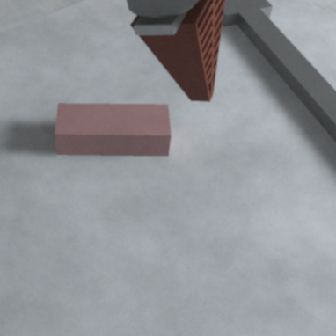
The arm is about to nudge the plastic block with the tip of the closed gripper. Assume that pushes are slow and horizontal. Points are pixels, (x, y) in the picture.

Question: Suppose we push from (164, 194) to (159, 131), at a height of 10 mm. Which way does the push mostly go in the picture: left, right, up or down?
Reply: up

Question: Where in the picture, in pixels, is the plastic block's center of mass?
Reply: (112, 129)

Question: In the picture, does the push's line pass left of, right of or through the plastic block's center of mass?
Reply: Right of it

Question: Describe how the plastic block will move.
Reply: It slides, and turns counterclockwise by about 30° (seen from above).
